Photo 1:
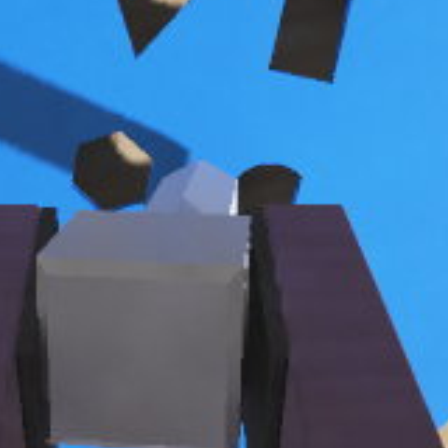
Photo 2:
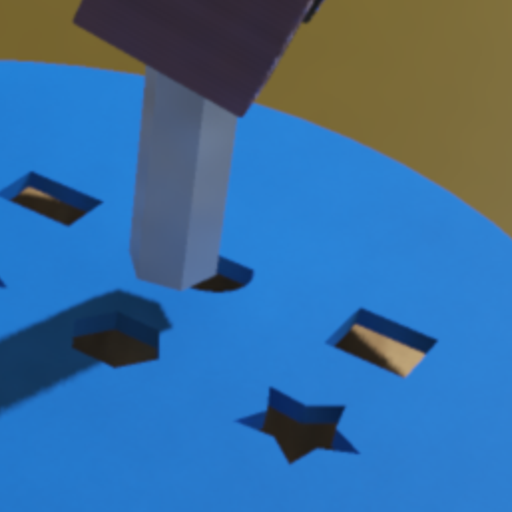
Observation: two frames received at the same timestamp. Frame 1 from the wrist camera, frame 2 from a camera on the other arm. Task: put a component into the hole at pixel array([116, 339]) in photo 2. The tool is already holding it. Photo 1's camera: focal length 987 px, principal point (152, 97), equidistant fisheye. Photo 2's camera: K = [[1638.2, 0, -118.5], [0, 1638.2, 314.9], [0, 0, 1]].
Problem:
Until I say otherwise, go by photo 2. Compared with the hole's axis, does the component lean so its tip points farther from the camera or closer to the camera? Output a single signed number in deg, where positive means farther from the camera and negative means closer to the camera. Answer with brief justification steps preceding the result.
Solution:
If it were straight, the component would be seen about 58° from end-on
It's seen about 52° from end-on
Its tail end leans 58 - 52 = 6° closer to the camera, so its tip points farther from the camera
So: 6
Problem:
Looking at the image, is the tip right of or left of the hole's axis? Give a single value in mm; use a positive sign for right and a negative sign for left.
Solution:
4.8
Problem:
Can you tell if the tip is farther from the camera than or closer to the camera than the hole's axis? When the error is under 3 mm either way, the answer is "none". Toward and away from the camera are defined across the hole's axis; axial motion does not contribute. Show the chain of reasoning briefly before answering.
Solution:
Photo 2: tip at (171, 262), hole at (116, 339)
Photo 1: tip at (200, 199), hole at (111, 173)
Let g be the gap along the axis, d the offset away from photo 2's camera, and s the offset to the right in photo 2
s ≈ 4.8 mm
In photo 2 it looks 10.2 mm out along the axis: 0.82 g + 0.57 d - 0.01 s = 10.2
In photo 1 it looks 11.8 mm across the axis (right is positive): 0.9 d + 0.43 s = 11.8
Solving: g = 5.0 mm, d = 10.8 mm
So: farther
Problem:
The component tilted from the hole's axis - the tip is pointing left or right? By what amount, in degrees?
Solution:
3° right
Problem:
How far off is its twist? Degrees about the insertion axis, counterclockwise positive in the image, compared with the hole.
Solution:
+12
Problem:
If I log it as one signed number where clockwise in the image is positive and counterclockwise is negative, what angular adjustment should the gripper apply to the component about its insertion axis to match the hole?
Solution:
12°
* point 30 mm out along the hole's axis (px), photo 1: (97, 239)
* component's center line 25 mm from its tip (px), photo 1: (179, 252)
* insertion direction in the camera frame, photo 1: [0.01, -0.15, 0.99]
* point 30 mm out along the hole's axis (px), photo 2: (155, 111)
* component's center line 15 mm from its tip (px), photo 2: (183, 159)
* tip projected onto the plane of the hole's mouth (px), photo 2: (165, 297)
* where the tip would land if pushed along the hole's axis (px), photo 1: (198, 190)
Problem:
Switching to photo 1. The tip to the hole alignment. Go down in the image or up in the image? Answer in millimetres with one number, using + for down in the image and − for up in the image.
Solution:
-2.3
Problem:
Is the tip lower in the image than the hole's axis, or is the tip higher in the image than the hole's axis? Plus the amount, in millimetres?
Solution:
2.3 mm lower
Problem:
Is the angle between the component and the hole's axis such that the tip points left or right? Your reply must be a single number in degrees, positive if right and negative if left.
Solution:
7
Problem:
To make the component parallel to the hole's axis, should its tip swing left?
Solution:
yes
